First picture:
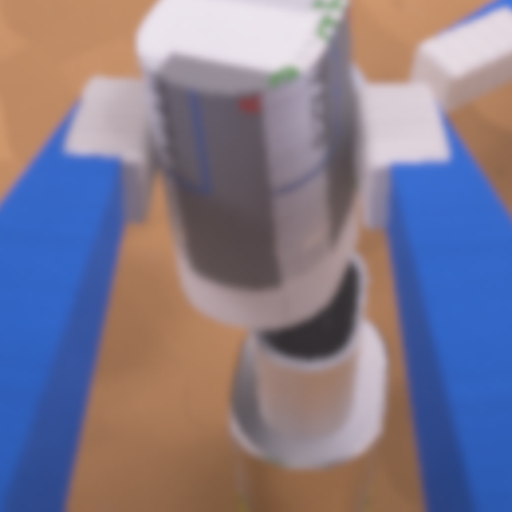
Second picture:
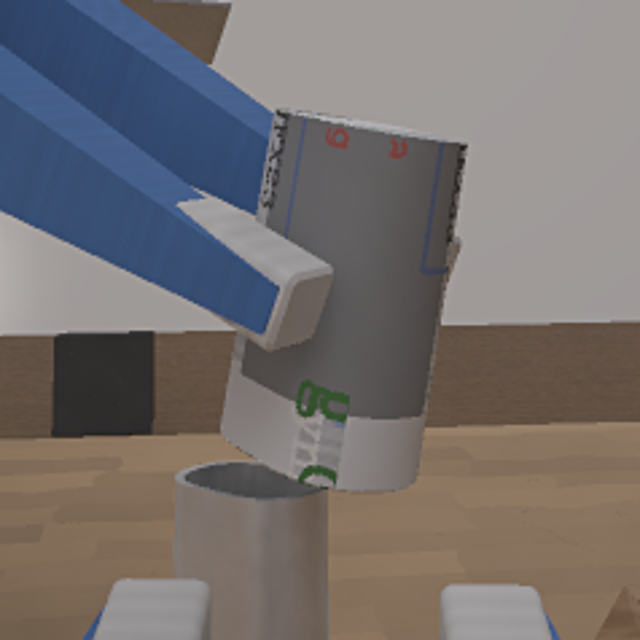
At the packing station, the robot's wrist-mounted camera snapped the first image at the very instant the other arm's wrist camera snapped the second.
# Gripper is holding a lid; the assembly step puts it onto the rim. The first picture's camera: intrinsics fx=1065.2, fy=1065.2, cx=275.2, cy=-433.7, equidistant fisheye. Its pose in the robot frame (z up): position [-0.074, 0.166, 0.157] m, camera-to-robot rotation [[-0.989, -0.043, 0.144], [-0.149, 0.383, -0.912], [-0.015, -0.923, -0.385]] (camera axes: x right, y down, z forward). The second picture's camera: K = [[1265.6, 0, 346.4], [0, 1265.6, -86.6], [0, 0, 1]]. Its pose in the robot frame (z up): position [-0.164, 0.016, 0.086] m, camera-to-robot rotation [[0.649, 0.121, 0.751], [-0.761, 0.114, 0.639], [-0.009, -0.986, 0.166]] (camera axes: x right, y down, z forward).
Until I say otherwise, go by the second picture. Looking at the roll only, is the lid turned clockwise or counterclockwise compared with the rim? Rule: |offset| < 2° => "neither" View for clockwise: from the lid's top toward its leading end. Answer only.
clockwise

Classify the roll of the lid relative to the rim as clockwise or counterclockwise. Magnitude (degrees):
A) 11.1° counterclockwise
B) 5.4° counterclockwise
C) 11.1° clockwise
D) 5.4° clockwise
C

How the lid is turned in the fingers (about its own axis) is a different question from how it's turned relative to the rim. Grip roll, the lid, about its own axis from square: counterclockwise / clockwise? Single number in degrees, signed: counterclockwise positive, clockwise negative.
-19.7

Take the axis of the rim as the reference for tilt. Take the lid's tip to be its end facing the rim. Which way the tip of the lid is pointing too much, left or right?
It points too much to the left.

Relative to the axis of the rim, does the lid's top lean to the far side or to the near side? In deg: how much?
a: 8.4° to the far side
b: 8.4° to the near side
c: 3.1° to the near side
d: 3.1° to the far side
c

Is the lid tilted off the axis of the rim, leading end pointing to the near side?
no

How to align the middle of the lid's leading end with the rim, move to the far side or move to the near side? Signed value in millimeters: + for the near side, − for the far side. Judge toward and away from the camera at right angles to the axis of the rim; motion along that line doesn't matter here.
0.4
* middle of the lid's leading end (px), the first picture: [271, 252]
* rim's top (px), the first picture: [311, 302]
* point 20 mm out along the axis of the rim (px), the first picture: [313, 204]
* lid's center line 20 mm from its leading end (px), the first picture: [257, 121]
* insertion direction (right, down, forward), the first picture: [0.02, 0.92, 0.39]
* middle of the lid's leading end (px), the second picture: [316, 453]
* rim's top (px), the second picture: [250, 479]
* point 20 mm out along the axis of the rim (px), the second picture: [251, 273]
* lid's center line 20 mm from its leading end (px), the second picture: [349, 254]
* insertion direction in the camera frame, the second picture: [0.01, 0.99, -0.17]
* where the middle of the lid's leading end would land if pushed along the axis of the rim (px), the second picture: [316, 477]
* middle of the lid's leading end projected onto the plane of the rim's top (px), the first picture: [272, 261]
